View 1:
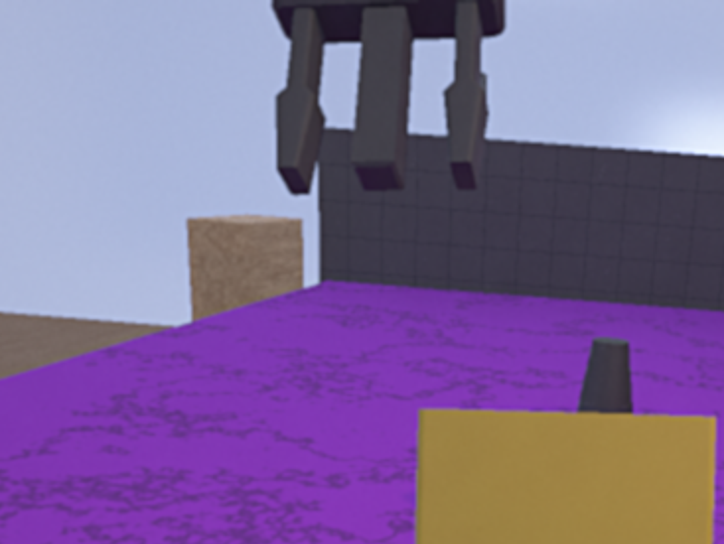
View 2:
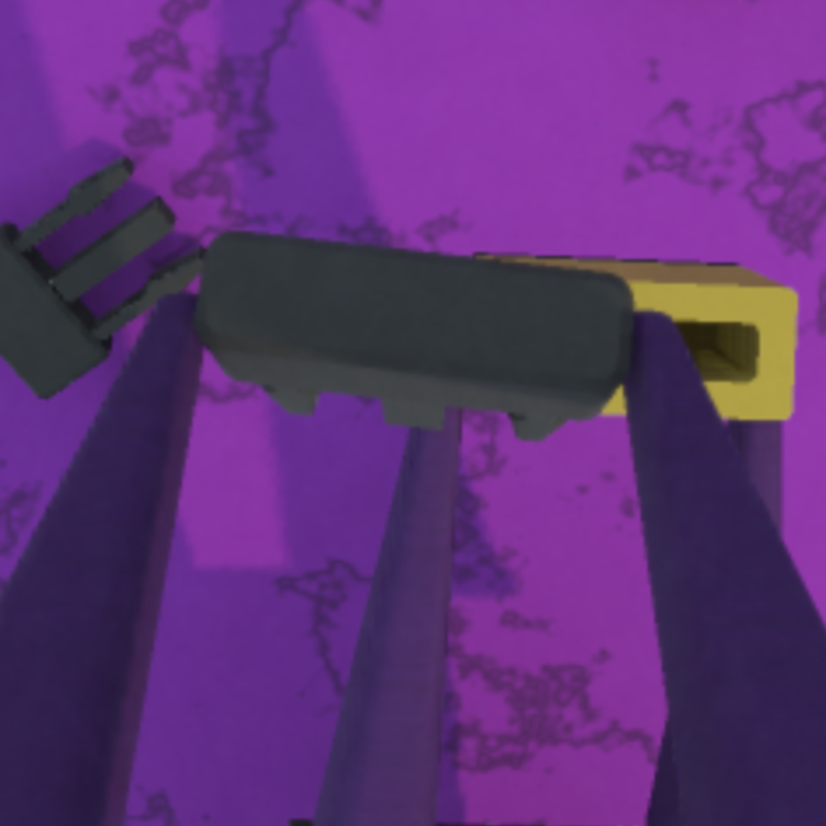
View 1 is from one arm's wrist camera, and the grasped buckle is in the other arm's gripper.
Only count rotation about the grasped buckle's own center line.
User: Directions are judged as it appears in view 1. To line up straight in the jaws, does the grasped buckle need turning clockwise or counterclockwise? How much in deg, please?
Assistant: clockwise, 4.9°

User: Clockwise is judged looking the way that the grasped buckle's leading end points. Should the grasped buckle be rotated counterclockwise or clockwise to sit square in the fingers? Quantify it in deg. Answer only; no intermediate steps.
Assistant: counterclockwise, 4.9°

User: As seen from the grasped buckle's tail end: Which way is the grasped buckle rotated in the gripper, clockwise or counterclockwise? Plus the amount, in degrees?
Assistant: clockwise, 4.9°

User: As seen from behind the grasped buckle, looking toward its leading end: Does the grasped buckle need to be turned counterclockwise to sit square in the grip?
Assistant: yes
